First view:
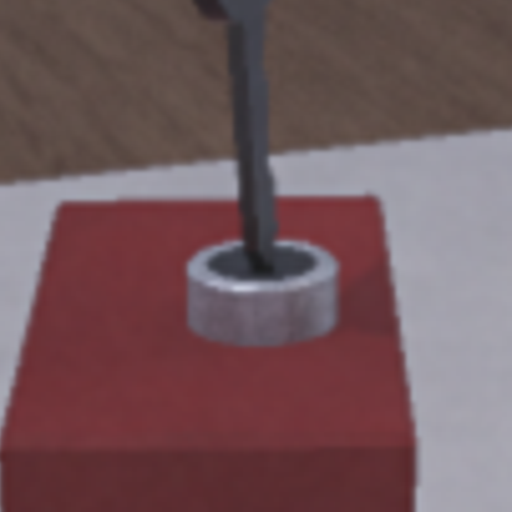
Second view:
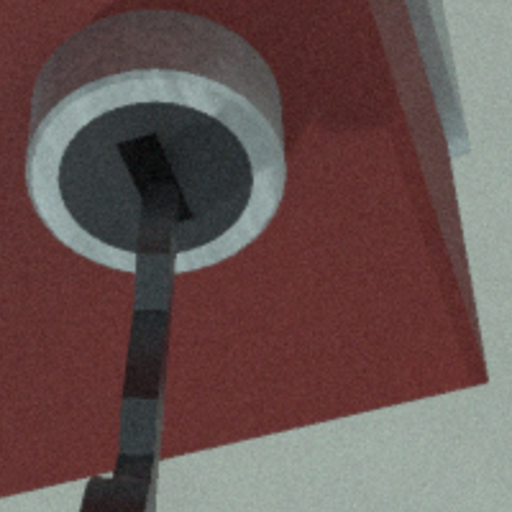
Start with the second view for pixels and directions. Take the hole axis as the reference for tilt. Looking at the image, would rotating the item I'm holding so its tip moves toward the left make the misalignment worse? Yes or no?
No
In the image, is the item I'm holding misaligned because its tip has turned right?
Yes
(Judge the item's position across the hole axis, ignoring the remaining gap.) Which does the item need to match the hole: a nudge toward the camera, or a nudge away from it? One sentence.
It needs a nudge toward the camera.
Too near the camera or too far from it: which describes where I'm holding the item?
Too far from it.
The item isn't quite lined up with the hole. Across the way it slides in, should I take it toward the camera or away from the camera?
toward
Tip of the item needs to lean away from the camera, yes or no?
Yes
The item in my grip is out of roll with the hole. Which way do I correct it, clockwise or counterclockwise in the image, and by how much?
Counterclockwise, by 19°.
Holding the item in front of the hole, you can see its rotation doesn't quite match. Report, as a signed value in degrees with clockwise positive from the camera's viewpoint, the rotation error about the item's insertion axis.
+19 degrees
